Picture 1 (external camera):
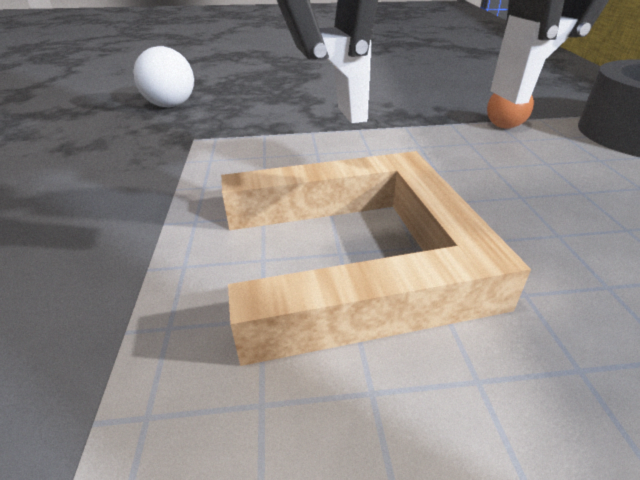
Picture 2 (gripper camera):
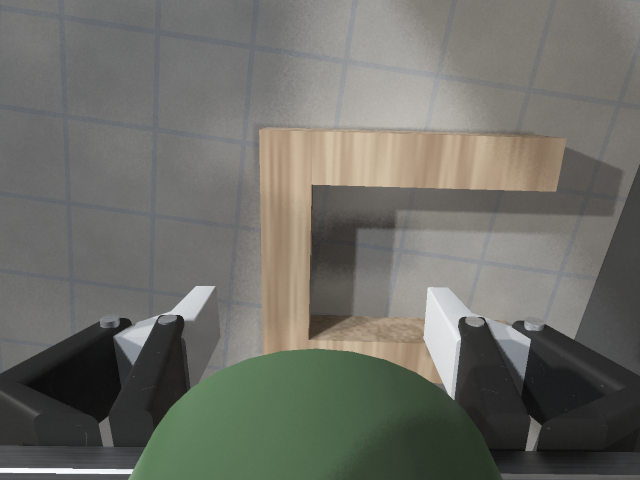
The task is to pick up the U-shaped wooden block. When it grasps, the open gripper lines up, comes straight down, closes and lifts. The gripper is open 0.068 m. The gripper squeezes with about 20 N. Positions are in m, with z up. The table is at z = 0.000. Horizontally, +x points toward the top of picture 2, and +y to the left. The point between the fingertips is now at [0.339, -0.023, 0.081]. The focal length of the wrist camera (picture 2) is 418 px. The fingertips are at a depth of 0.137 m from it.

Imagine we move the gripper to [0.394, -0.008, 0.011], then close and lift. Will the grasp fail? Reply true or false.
true

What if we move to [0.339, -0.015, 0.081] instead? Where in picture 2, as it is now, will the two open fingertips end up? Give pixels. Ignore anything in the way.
[193, 312] and [400, 313]

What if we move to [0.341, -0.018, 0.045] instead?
[226, 265] and [392, 266]

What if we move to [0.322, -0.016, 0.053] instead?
[220, 315] and [388, 316]

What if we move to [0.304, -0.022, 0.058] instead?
[235, 361] and [402, 362]
